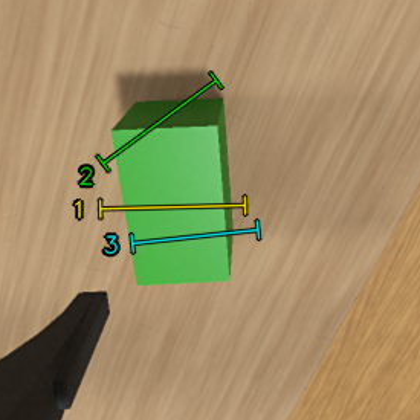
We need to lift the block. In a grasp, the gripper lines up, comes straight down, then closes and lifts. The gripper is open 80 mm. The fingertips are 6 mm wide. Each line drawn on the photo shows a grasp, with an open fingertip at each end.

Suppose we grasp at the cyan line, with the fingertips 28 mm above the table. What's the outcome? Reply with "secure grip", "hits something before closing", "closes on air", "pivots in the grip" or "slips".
secure grip
